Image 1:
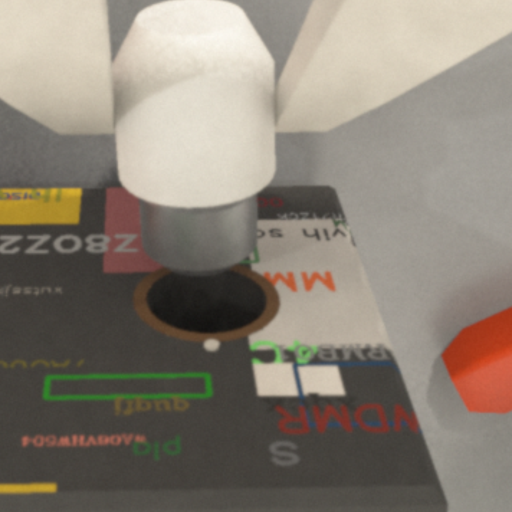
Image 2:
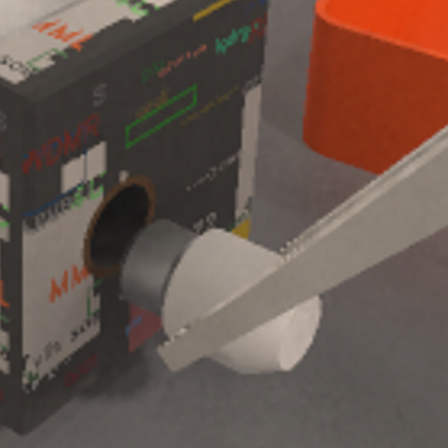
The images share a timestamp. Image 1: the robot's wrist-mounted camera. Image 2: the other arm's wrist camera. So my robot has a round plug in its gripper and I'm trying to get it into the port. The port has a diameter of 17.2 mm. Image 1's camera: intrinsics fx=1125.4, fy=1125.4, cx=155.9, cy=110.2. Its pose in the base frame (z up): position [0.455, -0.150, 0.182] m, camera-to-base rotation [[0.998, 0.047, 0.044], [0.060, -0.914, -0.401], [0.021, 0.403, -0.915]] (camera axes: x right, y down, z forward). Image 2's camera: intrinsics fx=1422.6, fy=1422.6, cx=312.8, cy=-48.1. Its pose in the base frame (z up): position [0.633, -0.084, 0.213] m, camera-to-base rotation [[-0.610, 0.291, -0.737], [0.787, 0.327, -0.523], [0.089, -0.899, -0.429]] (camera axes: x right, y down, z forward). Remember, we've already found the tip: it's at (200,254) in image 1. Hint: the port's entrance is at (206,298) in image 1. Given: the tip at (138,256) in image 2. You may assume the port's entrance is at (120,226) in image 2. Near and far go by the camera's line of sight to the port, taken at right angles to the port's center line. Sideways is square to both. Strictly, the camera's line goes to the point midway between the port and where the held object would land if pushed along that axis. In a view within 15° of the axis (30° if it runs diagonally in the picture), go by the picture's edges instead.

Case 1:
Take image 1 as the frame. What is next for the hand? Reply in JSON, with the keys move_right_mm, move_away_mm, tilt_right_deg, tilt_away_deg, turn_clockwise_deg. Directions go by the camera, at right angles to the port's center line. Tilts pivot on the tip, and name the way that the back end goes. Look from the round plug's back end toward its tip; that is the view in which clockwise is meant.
{"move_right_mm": 1.0, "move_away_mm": -5.2, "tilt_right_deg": 3, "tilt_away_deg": 1, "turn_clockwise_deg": 0}
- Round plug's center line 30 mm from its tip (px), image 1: (192,63)
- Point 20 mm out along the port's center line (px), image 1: (208,173)
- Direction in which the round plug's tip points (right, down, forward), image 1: [0.05, 0.91, 0.42]
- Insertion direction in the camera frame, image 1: [0.00, 0.92, 0.40]
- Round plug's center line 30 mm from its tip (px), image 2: (269,317)
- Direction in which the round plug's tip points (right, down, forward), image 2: [-0.85, -0.28, 0.44]
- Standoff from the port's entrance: 4.2 mm
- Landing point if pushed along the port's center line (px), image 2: (121,247)
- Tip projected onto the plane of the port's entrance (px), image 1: (199,278)
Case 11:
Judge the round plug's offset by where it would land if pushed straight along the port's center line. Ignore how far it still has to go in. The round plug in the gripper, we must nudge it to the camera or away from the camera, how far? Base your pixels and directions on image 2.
To the camera, 4.2 mm.
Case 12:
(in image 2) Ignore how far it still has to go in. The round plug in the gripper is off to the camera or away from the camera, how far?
Away from the camera, 4.2 mm.
